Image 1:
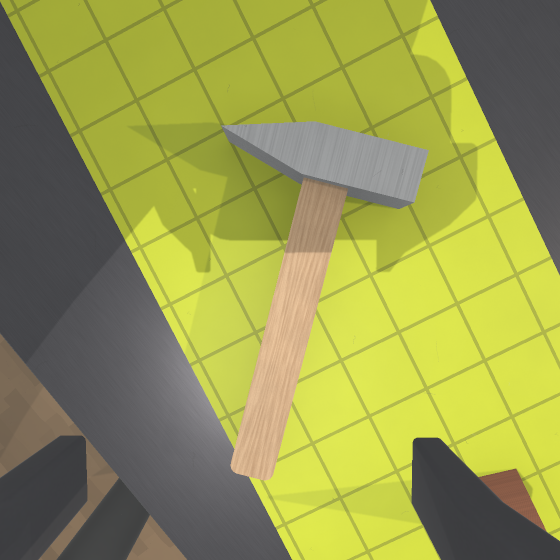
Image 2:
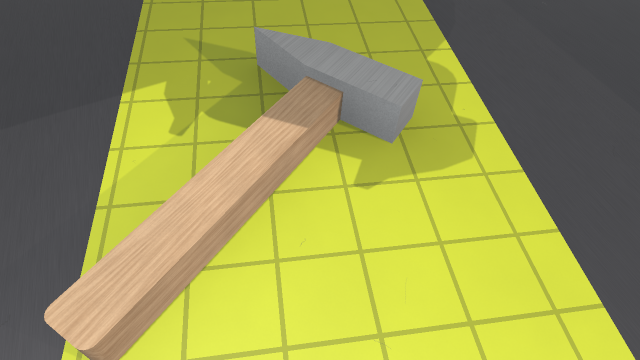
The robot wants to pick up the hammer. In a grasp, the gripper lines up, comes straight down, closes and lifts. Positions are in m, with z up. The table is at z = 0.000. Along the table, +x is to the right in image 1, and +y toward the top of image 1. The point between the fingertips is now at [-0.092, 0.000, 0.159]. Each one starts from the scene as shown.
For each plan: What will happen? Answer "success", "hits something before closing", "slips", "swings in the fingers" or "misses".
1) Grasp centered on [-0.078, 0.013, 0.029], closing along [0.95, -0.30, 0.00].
misses
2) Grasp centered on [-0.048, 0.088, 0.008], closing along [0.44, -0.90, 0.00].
hits something before closing
